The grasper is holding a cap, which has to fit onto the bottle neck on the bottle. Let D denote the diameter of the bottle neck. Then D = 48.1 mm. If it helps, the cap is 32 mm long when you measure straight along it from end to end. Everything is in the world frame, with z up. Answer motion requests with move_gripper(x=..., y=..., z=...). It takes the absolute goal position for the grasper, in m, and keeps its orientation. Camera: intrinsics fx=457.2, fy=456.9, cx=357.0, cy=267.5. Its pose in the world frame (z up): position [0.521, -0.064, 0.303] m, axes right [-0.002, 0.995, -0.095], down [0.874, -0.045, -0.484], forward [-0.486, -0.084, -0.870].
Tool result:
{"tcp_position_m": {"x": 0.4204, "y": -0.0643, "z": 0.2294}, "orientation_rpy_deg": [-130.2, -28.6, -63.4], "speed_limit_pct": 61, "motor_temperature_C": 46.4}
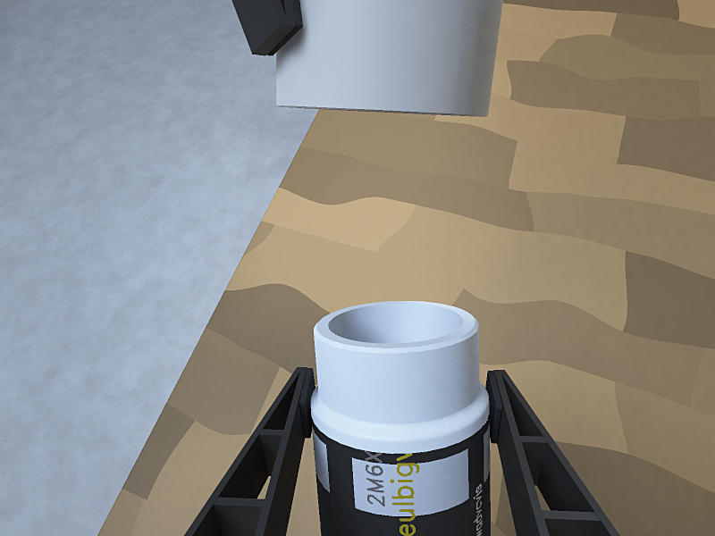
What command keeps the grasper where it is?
move_gripper(x=0.4204, y=-0.0643, z=0.2294)
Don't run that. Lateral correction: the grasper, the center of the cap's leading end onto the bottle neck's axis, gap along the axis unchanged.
move_gripper(x=0.4152, y=-0.0635, z=0.2231)
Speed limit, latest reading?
61%
